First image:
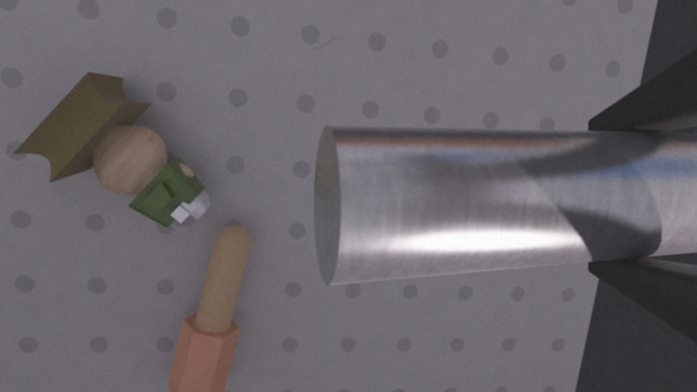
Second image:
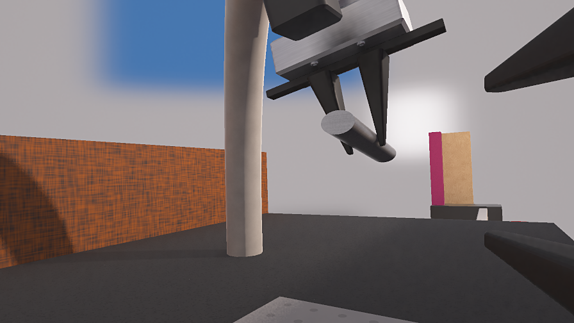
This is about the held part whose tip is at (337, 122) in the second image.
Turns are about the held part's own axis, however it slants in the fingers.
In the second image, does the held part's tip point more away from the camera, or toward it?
Toward
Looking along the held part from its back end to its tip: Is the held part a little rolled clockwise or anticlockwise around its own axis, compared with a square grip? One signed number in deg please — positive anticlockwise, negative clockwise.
12
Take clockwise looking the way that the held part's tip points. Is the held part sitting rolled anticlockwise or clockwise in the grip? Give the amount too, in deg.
12 deg anticlockwise
